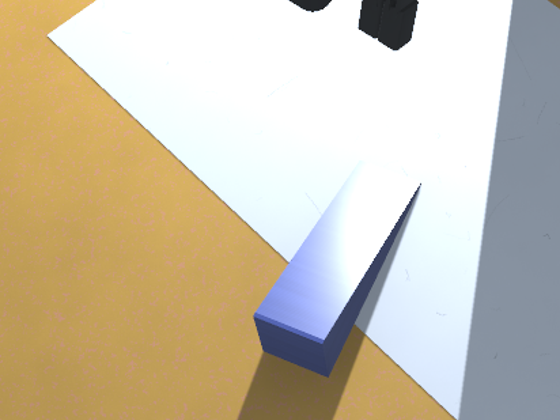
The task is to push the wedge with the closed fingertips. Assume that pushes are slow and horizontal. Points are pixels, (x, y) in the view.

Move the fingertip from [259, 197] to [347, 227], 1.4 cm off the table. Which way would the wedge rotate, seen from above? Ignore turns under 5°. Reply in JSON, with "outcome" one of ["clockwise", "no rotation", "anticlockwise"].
{"outcome": "clockwise"}
